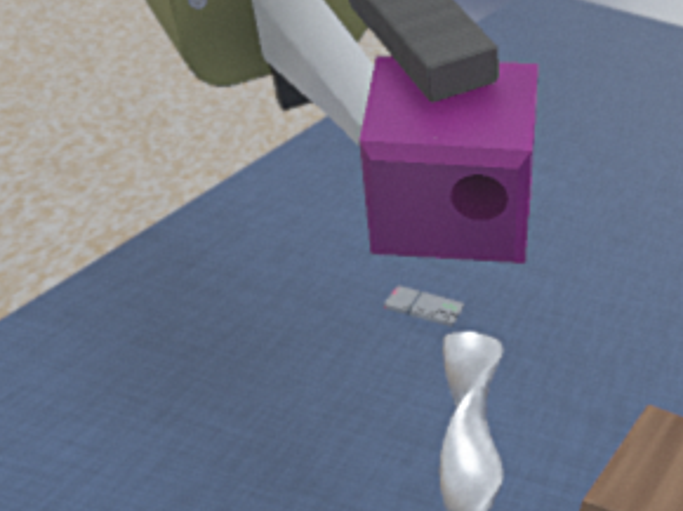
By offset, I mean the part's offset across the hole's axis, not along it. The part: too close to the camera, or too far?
Too close

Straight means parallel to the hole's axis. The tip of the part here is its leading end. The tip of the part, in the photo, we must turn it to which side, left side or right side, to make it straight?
right

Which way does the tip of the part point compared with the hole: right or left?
Left

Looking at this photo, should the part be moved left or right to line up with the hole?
It should be moved left.
